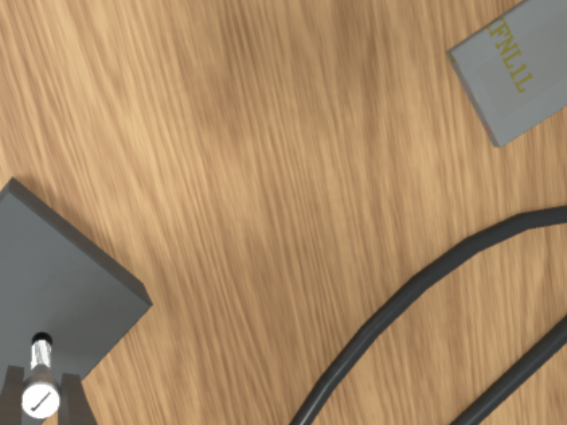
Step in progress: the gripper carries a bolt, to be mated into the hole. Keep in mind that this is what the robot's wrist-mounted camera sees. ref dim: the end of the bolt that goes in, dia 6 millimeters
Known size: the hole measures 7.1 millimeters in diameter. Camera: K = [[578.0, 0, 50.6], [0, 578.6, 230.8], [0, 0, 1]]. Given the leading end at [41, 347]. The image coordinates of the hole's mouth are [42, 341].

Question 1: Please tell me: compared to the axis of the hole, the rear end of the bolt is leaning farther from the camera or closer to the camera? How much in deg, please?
0.1° farther

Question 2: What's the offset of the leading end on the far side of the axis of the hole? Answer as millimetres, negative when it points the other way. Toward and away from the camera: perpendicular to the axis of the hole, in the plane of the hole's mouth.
1

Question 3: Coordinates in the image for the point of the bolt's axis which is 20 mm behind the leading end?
[41, 377]

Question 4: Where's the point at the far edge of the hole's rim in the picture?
[41, 351]

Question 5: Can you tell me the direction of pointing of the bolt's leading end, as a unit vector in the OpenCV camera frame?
[-0.01, -0.25, 0.97]

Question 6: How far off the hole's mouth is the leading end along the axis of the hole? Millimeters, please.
4 mm

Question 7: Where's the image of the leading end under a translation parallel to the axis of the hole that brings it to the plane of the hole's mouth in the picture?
[41, 343]
